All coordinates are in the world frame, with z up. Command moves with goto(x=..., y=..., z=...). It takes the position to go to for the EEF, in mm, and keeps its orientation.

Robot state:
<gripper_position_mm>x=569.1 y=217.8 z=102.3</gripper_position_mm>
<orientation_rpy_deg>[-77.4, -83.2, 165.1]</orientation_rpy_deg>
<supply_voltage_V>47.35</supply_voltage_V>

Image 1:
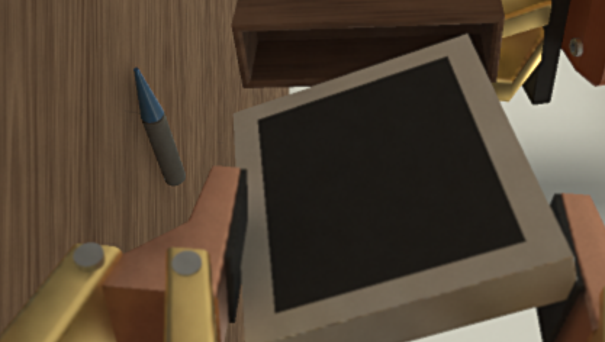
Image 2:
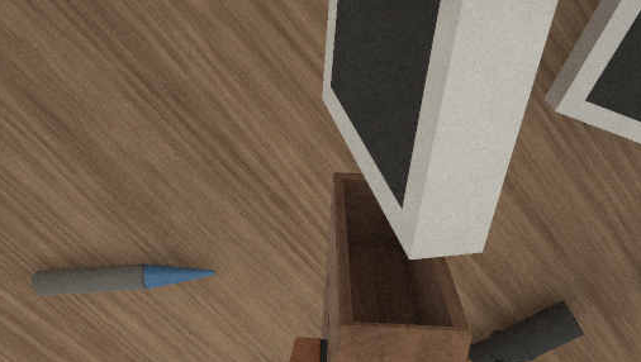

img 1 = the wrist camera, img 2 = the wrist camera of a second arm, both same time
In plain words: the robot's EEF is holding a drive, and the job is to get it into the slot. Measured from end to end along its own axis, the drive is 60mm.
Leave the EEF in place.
goto(x=569.1, y=217.8, z=102.3)
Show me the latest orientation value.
[-77.4, -83.2, 165.1]
